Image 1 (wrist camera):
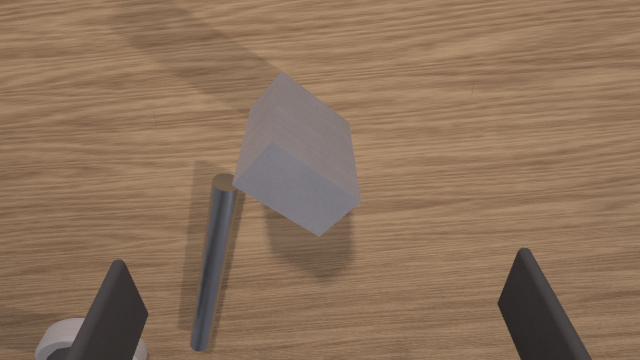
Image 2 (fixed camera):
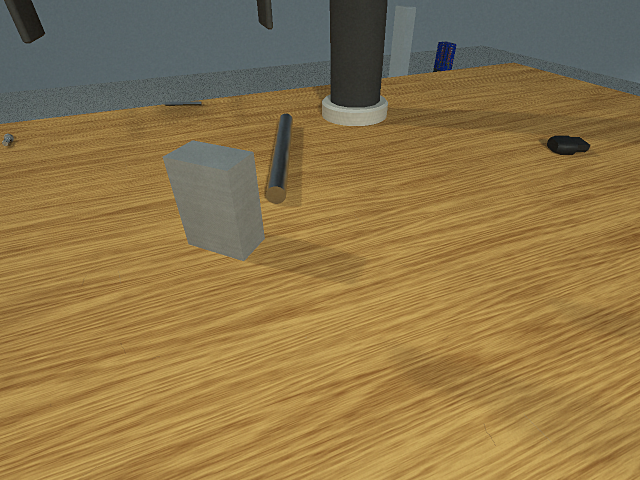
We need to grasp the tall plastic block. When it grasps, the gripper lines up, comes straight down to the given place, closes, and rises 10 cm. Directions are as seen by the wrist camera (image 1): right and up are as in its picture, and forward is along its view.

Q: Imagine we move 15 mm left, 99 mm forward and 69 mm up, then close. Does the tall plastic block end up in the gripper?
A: No.

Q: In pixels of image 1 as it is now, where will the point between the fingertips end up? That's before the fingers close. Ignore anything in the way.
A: [291, 95]

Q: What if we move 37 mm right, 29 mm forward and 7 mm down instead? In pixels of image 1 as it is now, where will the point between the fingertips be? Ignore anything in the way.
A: [433, 280]

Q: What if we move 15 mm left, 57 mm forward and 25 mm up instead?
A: [283, 182]
